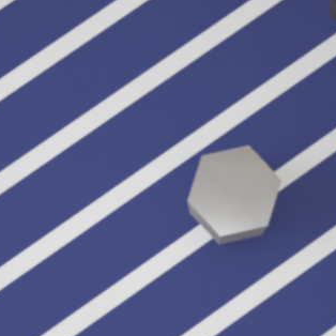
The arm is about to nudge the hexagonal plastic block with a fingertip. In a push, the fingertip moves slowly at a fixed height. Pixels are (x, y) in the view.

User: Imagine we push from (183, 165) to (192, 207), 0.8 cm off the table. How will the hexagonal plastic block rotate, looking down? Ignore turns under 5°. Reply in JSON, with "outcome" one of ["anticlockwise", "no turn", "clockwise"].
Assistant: {"outcome": "anticlockwise"}
